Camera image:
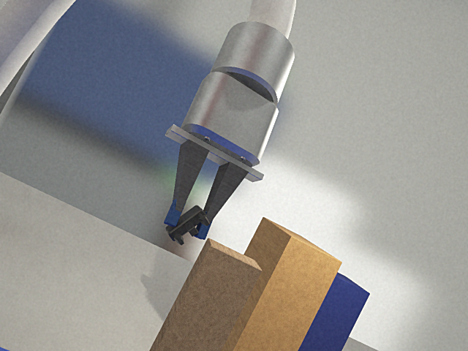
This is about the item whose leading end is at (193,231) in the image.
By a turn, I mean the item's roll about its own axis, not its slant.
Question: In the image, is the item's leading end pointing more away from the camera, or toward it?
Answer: toward

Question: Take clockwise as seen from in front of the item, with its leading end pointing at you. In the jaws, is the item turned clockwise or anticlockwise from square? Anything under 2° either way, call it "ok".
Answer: clockwise
